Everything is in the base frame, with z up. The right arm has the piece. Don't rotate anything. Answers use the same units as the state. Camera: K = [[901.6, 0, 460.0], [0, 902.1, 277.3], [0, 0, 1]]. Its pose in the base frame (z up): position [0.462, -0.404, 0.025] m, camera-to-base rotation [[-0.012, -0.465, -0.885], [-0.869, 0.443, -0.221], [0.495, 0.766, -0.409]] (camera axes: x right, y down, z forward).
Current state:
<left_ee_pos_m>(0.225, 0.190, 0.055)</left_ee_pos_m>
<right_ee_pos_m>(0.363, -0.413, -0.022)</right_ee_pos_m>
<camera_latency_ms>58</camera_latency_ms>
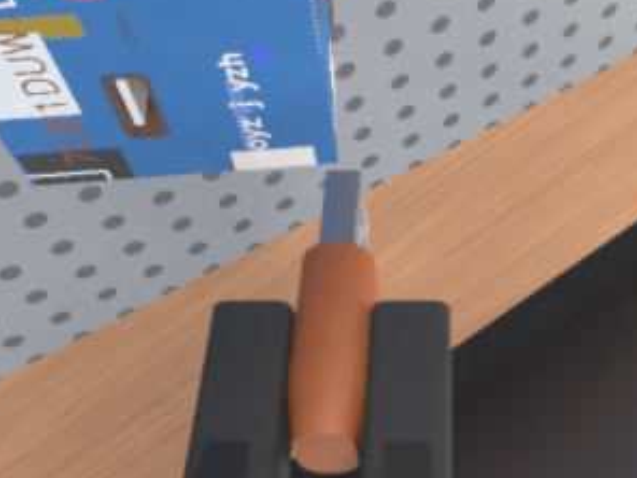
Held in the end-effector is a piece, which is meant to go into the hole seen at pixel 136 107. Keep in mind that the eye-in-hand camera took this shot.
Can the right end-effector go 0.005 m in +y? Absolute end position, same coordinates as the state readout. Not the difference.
(0.363, -0.408, -0.022)
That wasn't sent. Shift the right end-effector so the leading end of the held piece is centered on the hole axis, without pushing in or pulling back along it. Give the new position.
(0.363, -0.386, -0.034)
